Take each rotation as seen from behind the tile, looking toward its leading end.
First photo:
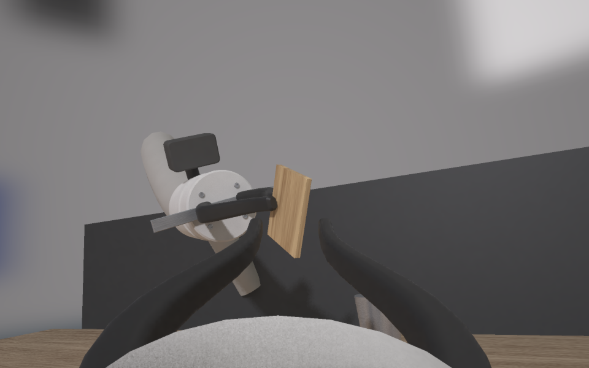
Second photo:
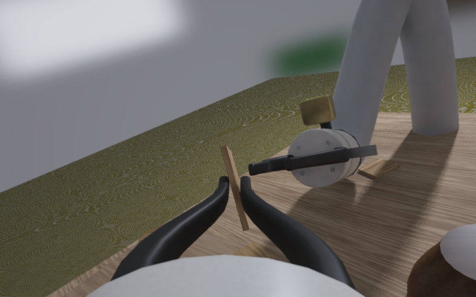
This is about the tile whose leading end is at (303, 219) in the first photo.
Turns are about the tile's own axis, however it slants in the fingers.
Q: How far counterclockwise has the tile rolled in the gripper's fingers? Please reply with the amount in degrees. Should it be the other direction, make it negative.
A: 16
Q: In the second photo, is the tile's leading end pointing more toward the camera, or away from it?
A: Away
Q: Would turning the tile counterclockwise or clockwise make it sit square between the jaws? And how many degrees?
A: 16° clockwise
